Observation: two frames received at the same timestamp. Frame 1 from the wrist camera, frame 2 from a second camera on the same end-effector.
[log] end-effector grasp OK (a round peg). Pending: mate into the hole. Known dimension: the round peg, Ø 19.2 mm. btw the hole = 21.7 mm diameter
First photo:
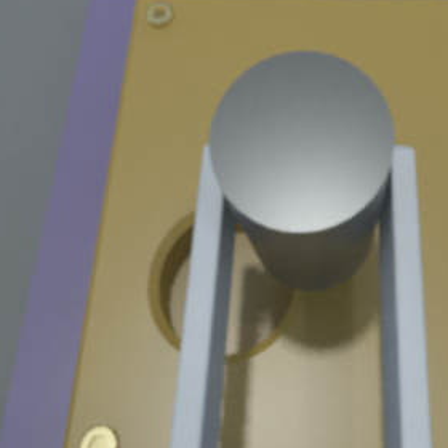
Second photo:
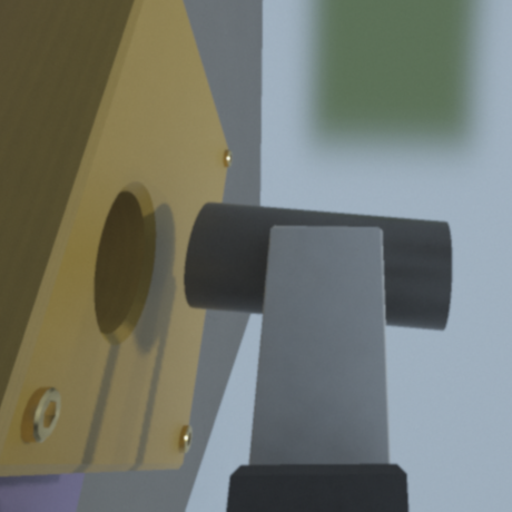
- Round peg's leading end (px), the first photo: (313, 224)
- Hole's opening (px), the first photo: (227, 277)
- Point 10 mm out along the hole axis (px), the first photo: (221, 261)
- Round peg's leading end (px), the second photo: (203, 253)
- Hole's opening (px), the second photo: (129, 259)
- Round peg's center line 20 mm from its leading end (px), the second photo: (309, 262)
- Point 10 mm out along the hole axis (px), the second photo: (193, 260)
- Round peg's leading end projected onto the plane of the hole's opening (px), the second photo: (159, 253)
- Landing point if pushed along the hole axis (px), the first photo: (312, 239)
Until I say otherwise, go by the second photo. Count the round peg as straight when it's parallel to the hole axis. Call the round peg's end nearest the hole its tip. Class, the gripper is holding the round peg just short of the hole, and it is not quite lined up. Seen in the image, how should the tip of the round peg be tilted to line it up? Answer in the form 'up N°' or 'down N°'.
down 4°
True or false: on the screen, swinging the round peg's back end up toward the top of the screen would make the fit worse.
False
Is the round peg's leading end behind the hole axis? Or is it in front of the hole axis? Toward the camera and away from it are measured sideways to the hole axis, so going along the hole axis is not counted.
Behind
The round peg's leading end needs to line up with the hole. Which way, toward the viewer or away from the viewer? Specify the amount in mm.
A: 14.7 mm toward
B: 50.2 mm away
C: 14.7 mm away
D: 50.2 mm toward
A
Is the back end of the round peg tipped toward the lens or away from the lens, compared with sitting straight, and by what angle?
Toward the lens, 4°
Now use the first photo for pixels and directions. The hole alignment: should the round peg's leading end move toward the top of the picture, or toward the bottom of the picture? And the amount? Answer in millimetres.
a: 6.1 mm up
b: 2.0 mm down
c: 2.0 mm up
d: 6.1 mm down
d
